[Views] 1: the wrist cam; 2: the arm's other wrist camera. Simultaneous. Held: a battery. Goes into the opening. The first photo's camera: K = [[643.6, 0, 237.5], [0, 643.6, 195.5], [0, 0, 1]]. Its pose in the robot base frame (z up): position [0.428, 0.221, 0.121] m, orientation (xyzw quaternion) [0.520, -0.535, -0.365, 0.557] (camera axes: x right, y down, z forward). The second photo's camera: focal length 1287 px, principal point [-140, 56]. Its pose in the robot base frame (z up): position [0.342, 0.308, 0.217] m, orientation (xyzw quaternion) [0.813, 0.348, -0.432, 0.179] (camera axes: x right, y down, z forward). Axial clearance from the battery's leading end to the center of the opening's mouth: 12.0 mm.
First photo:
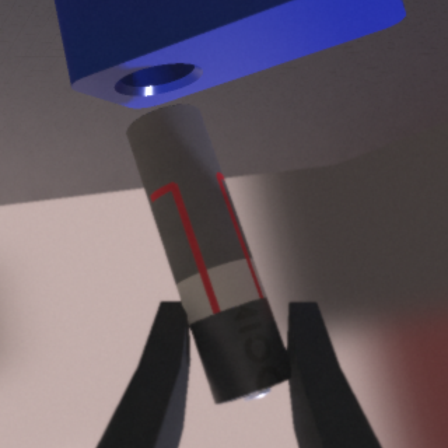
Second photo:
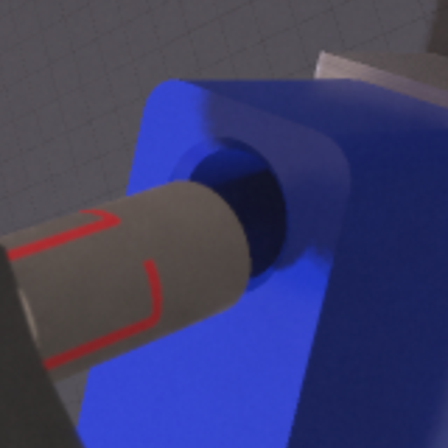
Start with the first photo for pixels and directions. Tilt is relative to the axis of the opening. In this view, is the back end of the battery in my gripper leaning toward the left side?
No
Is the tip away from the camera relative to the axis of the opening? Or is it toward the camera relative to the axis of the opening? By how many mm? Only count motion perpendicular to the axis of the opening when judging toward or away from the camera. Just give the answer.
5.9 mm toward
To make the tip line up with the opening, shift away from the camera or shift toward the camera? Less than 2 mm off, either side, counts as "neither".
Away
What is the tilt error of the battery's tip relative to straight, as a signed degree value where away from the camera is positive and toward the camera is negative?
+7.2°
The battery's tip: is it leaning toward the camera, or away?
away
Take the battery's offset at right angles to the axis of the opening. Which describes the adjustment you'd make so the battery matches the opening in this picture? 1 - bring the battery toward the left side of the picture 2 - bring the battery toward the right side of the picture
2
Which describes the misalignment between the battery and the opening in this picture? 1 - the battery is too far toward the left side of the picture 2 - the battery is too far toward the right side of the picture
1
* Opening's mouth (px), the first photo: [159, 80]
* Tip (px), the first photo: [163, 121]
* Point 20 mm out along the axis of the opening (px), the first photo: [175, 157]
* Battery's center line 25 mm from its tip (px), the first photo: [196, 218]
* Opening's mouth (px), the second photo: [223, 215]
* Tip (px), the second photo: [195, 246]
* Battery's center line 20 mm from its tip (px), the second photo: [91, 285]
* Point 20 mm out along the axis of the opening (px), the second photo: [124, 224]
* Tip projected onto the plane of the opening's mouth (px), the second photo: [254, 240]
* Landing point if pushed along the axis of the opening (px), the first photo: [152, 73]
